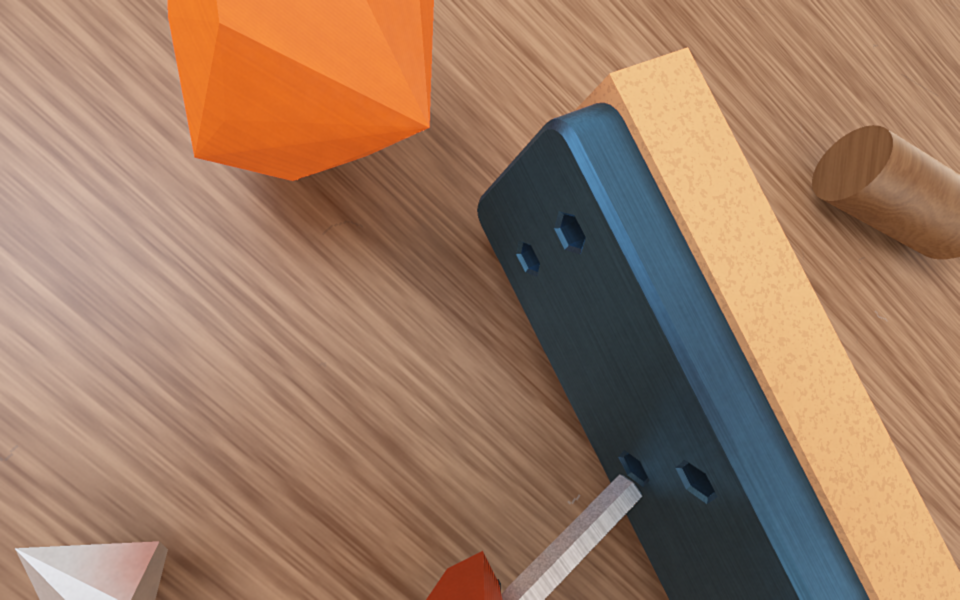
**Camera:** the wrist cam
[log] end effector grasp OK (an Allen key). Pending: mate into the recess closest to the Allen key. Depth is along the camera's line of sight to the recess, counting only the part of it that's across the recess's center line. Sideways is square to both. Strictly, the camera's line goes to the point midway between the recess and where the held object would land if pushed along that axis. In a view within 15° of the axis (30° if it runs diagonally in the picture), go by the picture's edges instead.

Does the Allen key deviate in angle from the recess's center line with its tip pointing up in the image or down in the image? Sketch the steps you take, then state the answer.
Tip at (630, 486)
20 mm back along its center line: (565, 553)
If it were straight, that would be at (557, 540)
The difference has a component of 14.7 px down in the image
At about 5.61 px/mm, that's 14.7 / 5.61 = 2.6 mm
Its rear end leans asin(2.6 / 20) = 7° that way, so its tip points up in the image
So: Up
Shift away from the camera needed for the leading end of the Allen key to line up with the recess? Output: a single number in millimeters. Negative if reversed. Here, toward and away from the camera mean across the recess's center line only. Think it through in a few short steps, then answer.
Tip at (630, 486), recess at (633, 468)
Gap along the axis ≈ 1.8 mm
Pushed straight in, it lands at (636, 481)
Its miss has a component of 6.1 px farther from the camera
Scale that way ≈ 2.06 px/mm
Offset = 6.1 / 2.06 = 3.0 mm
So: -3.0
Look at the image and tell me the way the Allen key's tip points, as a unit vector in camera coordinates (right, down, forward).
[0.76, -0.53, 0.36]
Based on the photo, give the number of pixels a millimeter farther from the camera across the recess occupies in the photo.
2.1
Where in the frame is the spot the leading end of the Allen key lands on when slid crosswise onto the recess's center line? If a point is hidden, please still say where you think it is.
(627, 472)
